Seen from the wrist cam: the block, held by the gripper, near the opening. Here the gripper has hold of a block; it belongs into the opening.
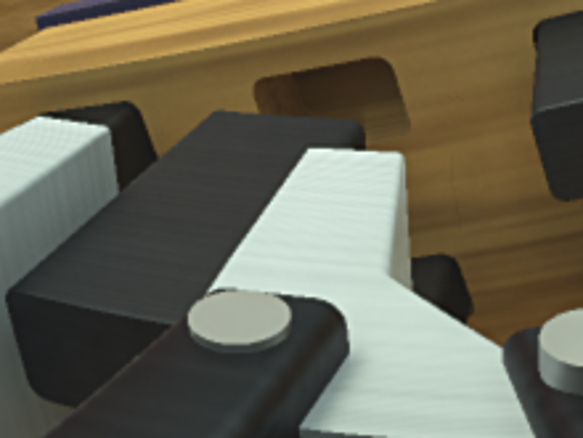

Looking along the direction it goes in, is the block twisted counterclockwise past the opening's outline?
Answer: No.
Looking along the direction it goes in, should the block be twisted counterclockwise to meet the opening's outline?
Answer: Yes.
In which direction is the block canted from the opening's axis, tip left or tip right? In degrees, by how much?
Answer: Left, 0.9 deg
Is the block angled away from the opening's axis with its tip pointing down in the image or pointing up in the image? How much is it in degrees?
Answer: Down, 3.6 deg
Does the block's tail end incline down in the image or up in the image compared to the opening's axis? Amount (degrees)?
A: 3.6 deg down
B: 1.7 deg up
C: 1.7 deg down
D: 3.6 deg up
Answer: D
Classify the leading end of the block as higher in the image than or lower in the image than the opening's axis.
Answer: Higher
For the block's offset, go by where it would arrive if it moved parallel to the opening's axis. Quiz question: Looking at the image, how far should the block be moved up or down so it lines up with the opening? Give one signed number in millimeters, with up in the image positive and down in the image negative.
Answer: -0.6 mm
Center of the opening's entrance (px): (330, 109)
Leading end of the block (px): (287, 157)
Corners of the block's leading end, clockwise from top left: (207, 108), (365, 119), (370, 204), (216, 191)
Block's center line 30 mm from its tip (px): (172, 306)
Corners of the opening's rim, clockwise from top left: (247, 80), (388, 53), (415, 136), (276, 160)
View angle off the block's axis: 28.6 deg
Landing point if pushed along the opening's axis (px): (324, 104)
